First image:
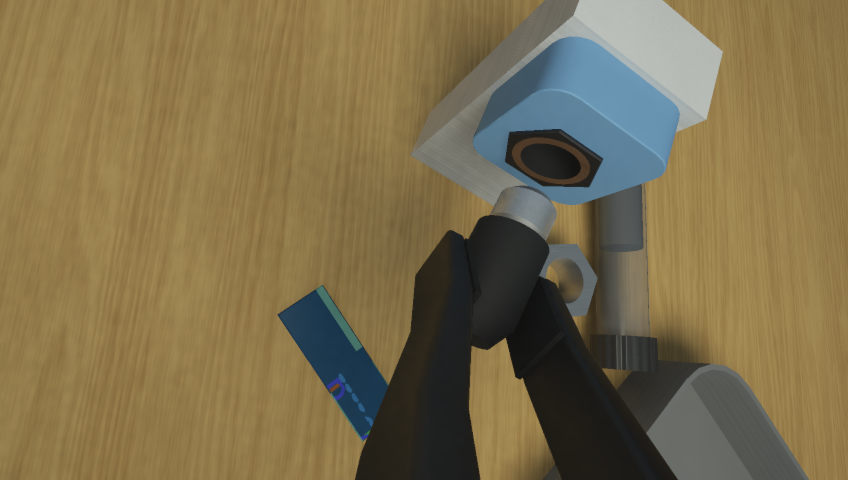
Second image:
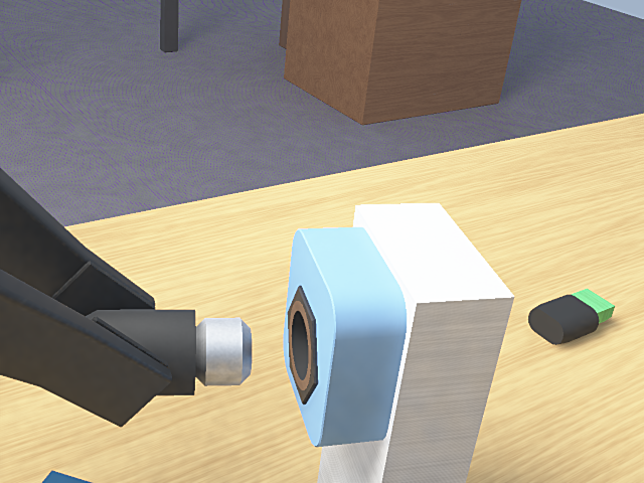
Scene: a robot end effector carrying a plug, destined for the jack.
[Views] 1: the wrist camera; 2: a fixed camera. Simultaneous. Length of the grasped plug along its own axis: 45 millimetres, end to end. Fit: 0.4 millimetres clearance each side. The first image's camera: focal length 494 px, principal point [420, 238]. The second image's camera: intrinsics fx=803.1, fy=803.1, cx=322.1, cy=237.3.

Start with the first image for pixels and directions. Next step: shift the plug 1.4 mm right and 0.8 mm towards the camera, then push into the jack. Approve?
No. Swing the plug's back end 5° right and 3° away from the camera, pivoting on its tip. Then make that move, and push it straight in.
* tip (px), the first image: [531, 198]
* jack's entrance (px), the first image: [550, 162]
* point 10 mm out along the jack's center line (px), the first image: [539, 190]
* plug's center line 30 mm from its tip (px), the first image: [488, 287]
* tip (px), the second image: [249, 351]
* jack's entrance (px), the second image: [299, 345]
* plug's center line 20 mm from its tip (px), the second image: [170, 352]
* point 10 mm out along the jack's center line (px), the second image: [261, 348]
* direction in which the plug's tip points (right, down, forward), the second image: [0.98, 0.01, 0.18]
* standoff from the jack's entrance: 12.9 mm
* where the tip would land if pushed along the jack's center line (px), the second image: [298, 347]
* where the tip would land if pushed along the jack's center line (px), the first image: [544, 162]
